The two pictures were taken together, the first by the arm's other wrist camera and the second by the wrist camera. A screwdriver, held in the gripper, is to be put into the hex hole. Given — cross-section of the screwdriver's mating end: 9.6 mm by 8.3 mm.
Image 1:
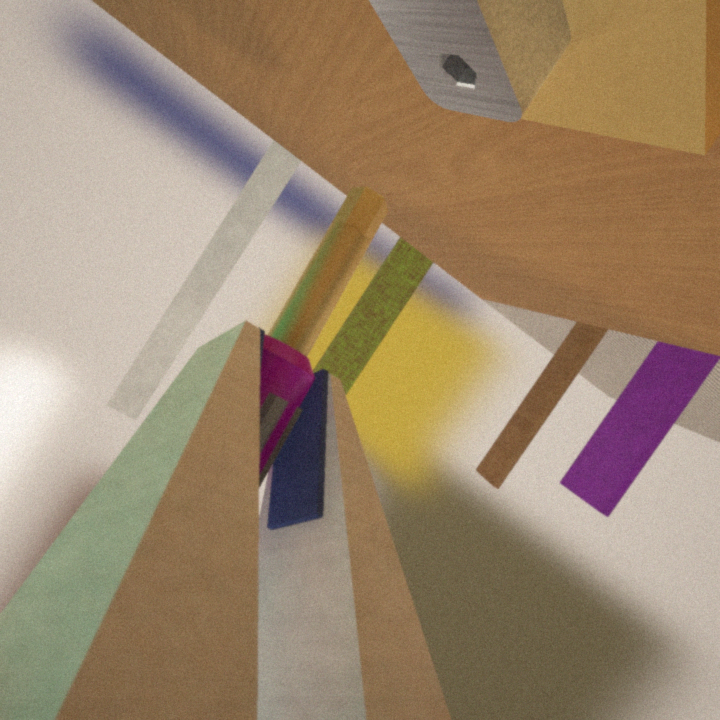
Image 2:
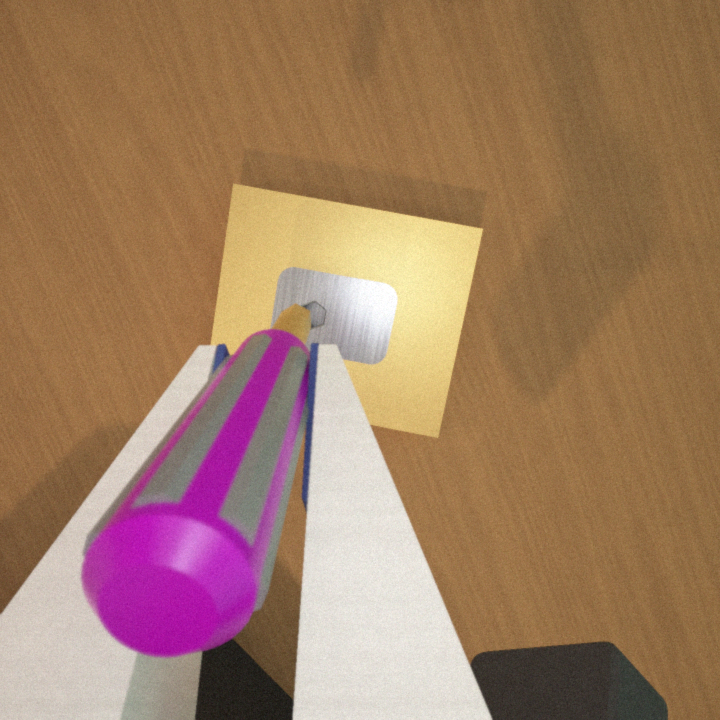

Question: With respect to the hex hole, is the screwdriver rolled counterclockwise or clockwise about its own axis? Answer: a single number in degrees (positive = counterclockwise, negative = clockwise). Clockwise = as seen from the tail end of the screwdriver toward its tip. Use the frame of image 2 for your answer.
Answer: 10.6

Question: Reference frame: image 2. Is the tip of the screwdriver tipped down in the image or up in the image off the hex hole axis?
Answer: Up

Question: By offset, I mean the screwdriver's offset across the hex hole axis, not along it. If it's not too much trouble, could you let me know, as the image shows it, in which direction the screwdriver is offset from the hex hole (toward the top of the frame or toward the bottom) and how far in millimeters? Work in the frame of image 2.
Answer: Toward the top of the frame, 1 mm

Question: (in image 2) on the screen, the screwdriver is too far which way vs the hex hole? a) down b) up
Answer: b

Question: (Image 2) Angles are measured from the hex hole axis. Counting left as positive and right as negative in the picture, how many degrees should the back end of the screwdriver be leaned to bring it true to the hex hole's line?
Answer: 3.3°

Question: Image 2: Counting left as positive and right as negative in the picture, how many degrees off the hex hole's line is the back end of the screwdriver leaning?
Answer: -3.3°

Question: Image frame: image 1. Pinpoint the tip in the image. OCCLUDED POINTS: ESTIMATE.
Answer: [371, 197]

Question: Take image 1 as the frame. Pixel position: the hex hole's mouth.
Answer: [457, 71]

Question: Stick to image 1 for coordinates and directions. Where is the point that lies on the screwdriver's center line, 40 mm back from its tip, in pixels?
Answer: [283, 352]

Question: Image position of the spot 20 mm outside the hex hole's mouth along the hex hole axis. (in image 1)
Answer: [406, 148]

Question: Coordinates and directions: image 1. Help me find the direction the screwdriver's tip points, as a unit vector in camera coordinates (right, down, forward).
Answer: [0.47, -0.87, 0.13]

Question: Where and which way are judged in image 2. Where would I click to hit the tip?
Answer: [296, 318]

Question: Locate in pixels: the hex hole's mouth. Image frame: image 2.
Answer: [312, 315]

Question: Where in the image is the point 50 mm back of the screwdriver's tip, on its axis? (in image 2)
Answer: [267, 380]

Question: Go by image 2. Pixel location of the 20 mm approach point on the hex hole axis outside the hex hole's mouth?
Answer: [302, 318]

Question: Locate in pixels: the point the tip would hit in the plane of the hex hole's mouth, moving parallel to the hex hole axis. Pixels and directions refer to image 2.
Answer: [313, 313]

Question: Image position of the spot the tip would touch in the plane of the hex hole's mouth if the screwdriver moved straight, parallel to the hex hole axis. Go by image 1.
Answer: [454, 69]

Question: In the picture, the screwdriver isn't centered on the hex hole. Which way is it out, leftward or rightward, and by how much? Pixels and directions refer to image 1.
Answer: Leftward, 1 mm
